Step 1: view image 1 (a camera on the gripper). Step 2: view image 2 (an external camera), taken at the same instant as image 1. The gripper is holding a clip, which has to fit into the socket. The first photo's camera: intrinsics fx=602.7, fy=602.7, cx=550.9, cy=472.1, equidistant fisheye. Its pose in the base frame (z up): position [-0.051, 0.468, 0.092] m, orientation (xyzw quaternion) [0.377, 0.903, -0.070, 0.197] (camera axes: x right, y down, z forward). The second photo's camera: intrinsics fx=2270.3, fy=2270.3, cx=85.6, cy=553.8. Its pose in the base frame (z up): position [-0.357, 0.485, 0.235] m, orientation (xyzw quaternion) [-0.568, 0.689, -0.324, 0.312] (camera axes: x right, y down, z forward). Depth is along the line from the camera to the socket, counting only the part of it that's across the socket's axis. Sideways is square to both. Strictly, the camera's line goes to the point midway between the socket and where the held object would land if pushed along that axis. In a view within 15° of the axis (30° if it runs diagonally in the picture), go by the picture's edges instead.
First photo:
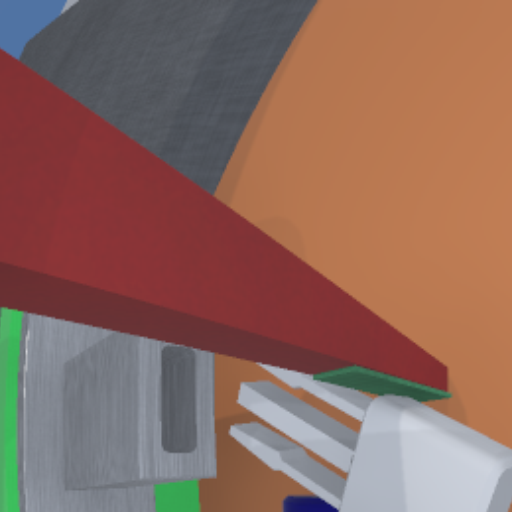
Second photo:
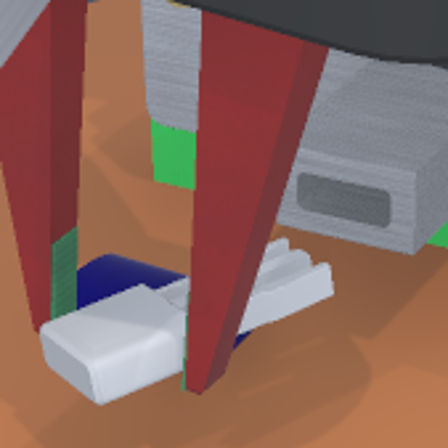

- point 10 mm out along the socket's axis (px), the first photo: [207, 389]

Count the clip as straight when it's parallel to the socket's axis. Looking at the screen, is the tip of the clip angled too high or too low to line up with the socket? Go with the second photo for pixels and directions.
Too low
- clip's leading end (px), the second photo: [308, 265]

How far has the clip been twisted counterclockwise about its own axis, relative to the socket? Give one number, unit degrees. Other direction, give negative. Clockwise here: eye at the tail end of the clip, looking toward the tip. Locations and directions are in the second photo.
7.3
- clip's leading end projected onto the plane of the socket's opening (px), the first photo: [208, 402]
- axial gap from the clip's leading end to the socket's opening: 13.8 mm
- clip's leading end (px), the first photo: [251, 390]
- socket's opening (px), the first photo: [178, 398]

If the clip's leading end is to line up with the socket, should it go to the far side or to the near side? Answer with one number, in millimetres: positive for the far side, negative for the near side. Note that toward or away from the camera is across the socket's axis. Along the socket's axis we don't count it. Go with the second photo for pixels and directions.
-5.5

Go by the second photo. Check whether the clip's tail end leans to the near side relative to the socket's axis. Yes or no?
no
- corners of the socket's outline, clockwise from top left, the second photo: [296, 170], [391, 191], [390, 229], [297, 208]
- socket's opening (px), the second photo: [343, 200]
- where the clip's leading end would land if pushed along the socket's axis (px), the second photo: [342, 232]
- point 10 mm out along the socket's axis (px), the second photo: [318, 223]

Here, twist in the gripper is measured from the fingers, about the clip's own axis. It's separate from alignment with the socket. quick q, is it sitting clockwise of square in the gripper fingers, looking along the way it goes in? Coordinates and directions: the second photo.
no

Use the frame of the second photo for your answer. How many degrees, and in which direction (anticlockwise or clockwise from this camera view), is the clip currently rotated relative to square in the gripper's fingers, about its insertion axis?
14.1°, anticlockwise
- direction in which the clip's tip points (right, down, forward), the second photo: [0.87, -0.39, 0.30]
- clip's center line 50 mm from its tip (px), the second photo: [70, 364]
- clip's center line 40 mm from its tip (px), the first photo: [427, 496]

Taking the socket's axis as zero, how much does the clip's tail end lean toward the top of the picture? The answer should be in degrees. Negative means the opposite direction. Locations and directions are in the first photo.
-30.0

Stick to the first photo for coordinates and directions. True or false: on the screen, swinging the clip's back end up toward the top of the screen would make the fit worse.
False
